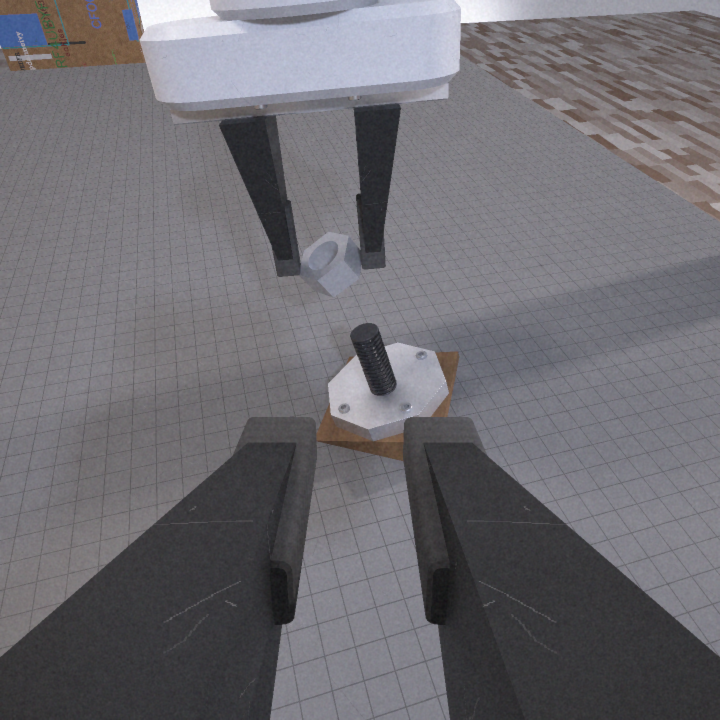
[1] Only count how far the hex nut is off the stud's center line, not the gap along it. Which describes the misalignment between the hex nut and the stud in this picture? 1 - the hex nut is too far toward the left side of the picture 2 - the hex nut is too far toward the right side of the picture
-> 1
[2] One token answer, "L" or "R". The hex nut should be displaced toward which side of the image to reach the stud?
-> R
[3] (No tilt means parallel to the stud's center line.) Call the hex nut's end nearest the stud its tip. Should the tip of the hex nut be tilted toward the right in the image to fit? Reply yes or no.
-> no
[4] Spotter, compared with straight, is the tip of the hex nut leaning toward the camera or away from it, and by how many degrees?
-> Away from the camera, 11°
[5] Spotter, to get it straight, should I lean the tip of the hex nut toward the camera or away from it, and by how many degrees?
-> Toward the camera, 11°
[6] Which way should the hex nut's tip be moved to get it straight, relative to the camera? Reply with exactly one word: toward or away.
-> toward
